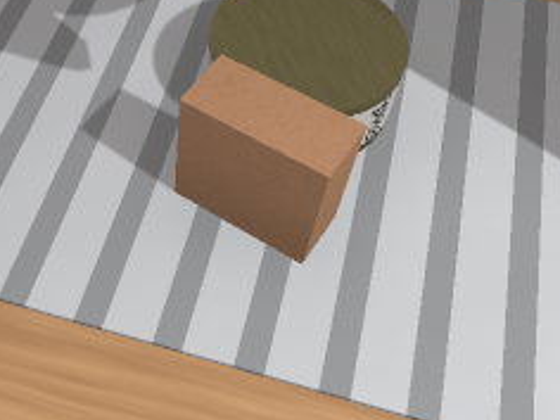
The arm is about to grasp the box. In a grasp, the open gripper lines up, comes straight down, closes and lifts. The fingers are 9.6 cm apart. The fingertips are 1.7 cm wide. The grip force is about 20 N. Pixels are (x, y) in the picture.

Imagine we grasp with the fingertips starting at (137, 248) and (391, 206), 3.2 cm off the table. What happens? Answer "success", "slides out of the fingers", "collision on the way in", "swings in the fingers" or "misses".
slides out of the fingers
